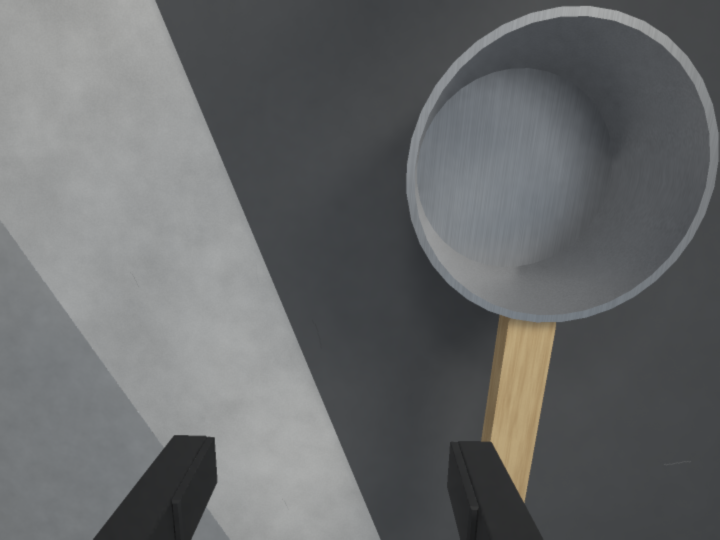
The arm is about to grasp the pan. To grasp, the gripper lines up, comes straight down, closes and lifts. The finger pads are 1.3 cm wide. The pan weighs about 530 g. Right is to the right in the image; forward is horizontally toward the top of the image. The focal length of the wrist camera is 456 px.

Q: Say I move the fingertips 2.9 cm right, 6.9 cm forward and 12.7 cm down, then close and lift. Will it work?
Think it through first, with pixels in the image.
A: Open fingertips: [348, 169] and [468, 171]
Their height above the table: 3.3 cm
Way in: clear.
The fingers overlap it by 3.2 cm from their tips.
Width at the pads: 0.6 cm
Once gripped, the pads press on it about 5° from head-on.
Weight: about 530 g
Center of mass: [525, 190], 6.1 cm horizontally from the middle of where it's gripped
The pads can hold that.
Answer: Yes.

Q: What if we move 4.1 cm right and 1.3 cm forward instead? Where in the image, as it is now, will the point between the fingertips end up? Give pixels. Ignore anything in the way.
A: [498, 415]

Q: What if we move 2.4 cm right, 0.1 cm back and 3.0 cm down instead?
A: [415, 403]
